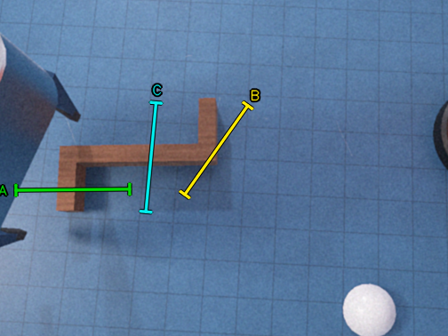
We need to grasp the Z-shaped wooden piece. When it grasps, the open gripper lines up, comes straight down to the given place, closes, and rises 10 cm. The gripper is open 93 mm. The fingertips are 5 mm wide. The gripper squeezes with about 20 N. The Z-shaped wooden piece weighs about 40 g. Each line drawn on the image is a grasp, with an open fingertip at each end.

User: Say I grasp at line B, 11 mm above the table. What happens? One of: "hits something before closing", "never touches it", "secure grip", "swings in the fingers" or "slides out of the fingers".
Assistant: slides out of the fingers
